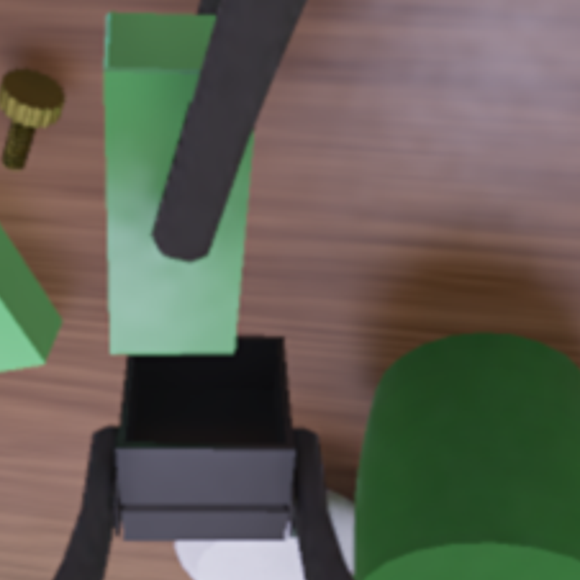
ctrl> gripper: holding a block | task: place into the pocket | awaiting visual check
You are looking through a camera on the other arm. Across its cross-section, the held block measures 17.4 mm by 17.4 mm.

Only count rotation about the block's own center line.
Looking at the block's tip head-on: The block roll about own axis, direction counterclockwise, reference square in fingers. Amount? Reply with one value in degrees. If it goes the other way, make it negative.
-4

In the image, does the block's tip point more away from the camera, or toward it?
away

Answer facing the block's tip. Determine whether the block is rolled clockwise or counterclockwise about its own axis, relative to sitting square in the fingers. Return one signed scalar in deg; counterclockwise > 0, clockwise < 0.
-4
